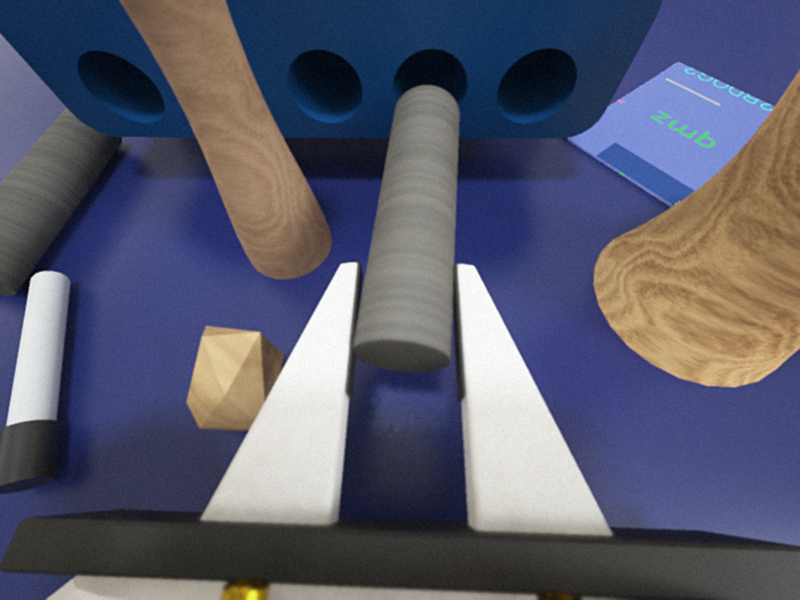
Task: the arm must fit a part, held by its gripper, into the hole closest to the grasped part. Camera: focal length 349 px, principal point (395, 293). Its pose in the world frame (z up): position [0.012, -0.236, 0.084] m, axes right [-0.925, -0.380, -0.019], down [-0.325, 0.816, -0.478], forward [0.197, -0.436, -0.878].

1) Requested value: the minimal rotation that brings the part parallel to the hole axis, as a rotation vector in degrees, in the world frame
[0, 0, 5]

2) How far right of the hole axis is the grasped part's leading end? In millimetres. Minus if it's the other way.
-1.1

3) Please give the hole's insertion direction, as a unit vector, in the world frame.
[0.35, -0.94, 0.00]

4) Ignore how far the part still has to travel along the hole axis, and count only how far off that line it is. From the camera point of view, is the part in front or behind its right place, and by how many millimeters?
Behind, 3.6 mm

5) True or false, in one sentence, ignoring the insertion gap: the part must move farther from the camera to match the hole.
False, it must not move farther from the camera.

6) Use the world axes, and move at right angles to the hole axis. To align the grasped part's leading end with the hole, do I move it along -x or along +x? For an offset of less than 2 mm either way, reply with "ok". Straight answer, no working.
ok

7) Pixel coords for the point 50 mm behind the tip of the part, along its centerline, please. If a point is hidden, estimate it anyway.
(411, 261)

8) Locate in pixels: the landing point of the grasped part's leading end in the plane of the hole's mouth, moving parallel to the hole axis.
(426, 101)

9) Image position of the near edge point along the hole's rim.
(428, 48)

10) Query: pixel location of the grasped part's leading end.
(426, 117)

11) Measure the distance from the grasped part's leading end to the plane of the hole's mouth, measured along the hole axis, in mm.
7.5 mm

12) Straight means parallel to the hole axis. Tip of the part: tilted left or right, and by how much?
Right by 5°

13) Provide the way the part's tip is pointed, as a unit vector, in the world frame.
[0.28, -0.96, 0.00]

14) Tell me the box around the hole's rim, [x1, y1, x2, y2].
[392, 49, 467, 122]

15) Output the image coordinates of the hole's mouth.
(429, 89)
